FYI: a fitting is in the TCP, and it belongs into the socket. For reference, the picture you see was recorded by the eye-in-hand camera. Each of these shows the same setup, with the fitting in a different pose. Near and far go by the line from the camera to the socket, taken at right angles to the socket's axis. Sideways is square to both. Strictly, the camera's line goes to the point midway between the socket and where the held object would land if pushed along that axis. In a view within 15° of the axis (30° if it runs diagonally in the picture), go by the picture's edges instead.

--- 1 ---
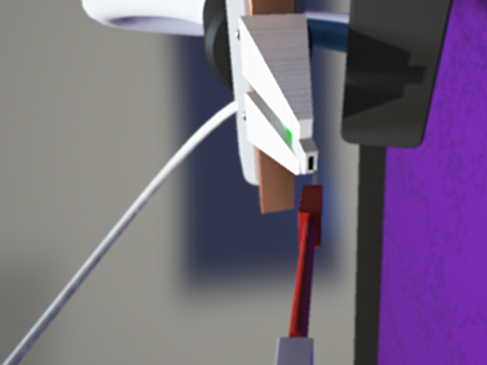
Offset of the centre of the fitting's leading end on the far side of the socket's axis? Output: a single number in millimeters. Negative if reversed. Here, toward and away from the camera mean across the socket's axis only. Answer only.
-1.0

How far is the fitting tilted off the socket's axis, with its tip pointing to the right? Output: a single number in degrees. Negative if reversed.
11

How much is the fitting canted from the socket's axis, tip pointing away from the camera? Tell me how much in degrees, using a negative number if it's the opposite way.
19

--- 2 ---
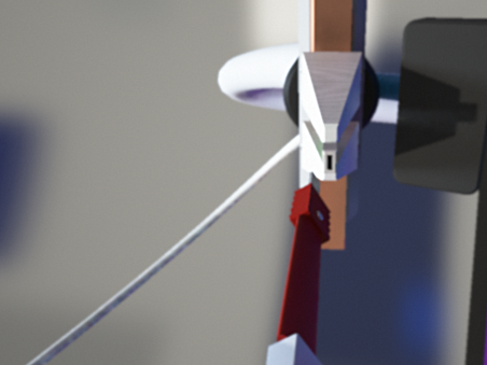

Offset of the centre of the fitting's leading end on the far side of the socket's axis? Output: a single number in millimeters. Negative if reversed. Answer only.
-0.7

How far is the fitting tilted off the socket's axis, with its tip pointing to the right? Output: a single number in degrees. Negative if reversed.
0

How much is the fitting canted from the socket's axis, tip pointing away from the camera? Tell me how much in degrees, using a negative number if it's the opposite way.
0

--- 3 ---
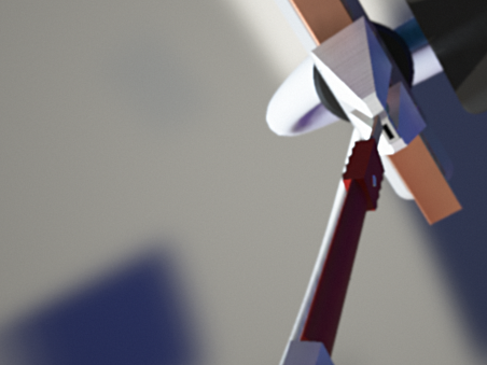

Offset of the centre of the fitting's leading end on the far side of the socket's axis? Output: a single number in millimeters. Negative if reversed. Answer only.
-6.8

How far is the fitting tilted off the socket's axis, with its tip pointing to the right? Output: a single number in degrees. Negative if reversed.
19

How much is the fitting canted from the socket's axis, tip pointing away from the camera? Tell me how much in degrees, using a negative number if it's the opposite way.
-9

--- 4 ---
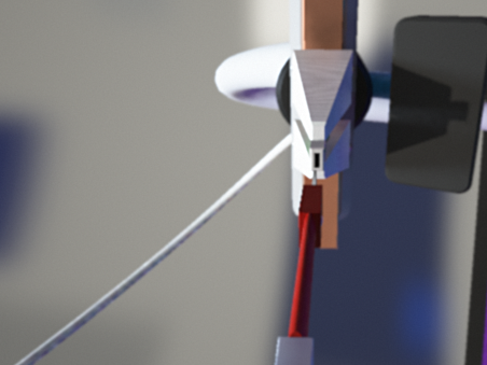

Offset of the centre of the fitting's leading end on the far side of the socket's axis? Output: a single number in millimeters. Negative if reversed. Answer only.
0.0

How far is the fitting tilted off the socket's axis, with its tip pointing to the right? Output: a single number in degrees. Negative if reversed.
0

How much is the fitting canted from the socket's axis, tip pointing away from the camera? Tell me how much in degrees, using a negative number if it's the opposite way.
0

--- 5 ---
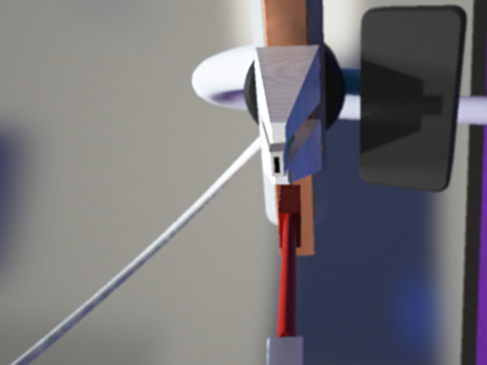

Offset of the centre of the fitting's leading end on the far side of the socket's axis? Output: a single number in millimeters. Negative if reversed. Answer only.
1.4

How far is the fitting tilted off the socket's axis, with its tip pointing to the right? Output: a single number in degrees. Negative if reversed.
-3

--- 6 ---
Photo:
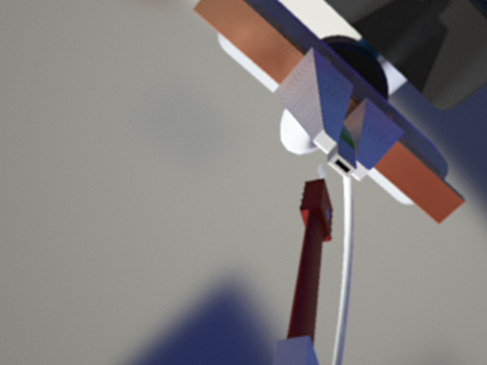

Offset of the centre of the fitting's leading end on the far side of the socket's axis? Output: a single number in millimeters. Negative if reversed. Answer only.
-0.8

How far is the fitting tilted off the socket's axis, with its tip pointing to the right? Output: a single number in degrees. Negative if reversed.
1

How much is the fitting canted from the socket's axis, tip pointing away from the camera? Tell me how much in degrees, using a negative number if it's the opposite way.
-2

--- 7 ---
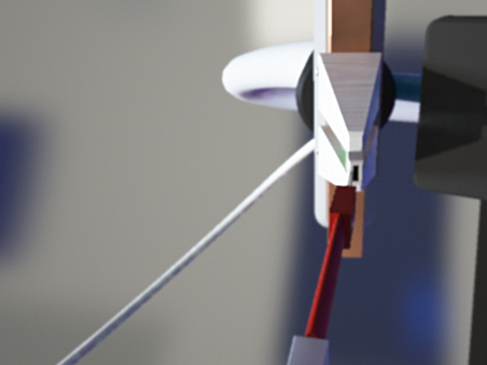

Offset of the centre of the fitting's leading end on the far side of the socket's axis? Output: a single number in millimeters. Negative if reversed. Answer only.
-1.4

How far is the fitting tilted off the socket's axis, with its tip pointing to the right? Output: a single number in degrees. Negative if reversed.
7

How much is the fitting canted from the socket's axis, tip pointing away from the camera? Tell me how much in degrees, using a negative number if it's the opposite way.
1

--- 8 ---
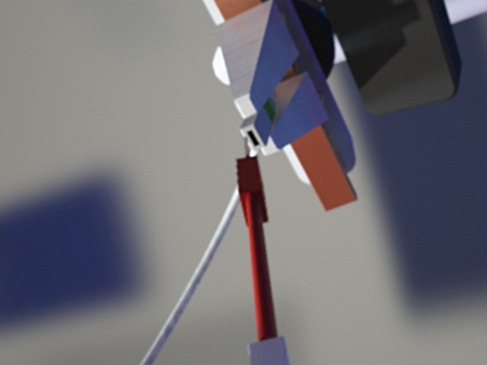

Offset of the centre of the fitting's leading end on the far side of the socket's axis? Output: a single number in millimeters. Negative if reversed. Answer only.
-1.1

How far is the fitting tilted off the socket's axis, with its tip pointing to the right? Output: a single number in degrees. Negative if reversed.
-12
